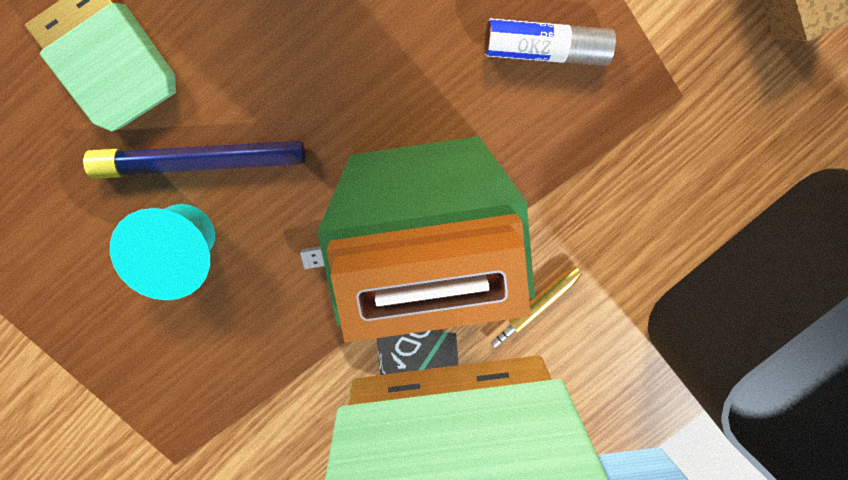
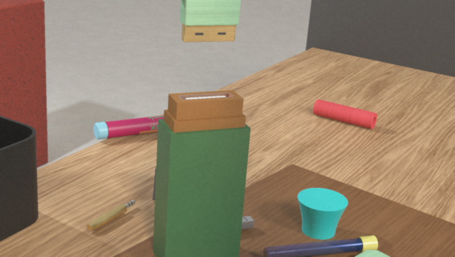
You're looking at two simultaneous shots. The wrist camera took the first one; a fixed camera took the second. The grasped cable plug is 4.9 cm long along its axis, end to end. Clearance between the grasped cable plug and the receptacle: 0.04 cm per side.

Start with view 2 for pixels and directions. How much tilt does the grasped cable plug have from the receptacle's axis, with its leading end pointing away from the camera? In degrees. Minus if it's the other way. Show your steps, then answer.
If it were straight, the grasped cable plug would be seen about 76° from end-on
It's seen about 76° from end-on
Its back end leans 76 - 76 = 0°
Answer: 0
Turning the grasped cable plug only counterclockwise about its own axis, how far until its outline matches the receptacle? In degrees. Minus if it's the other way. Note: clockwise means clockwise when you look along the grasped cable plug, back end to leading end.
+1
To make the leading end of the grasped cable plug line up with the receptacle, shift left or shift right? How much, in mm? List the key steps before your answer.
Leading end at (208, 40), receptacle at (206, 96)
Gap along the axis ≈ 38.4 mm
Pushed straight in, it lands at (204, 96)
Its miss has a component of 1.4 px left
Scale that way ≈ 1.5 px/mm
Offset = 1.4 / 1.5 = 0.9 mm
Answer: right, 0.9 mm
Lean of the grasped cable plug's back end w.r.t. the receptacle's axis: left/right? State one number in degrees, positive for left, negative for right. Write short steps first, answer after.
Leading end at (208, 40)
20 mm back along its center line: (210, 9)
If it were straight, that would be at (210, 9)
The difference has a component of 0.0 px right
At about 1.58 px/mm, that's 0.0 / 1.58 = 0.0 mm
Its back end leans asin(0.0 / 20) = 0° that way
Answer: 0
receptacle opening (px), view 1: (432, 295)
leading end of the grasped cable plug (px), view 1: (448, 381)
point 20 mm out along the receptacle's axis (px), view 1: (436, 335)
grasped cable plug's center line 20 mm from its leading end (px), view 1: (458, 456)
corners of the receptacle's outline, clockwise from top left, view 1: (357, 292), (503, 271), (506, 299), (362, 319)
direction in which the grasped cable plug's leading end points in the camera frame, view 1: [-0.03, -0.33, 0.94]
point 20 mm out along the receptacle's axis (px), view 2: (208, 67)
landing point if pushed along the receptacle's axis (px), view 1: (436, 293)
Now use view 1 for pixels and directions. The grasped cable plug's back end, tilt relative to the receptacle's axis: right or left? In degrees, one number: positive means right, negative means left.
0
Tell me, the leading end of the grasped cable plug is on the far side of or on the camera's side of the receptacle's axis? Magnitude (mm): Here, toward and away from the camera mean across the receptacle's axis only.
camera's side, 0.5 mm
